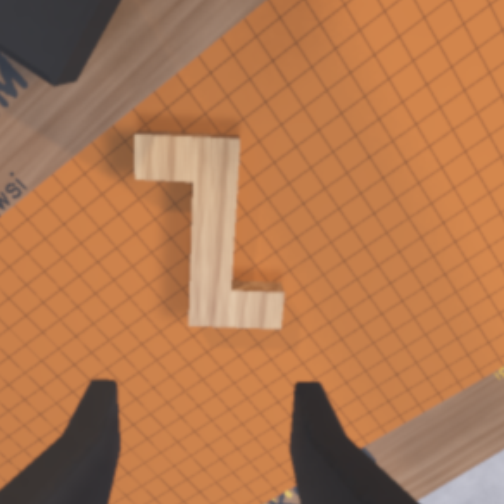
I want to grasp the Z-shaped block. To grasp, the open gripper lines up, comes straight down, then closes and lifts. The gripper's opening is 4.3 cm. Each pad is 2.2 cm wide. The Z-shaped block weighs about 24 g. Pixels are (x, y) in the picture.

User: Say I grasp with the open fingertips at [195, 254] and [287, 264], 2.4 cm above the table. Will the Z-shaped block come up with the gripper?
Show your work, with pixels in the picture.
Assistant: Way in: clear.
Between the pads: nothing. They close 1.0 cm short of it.
Answer: No.
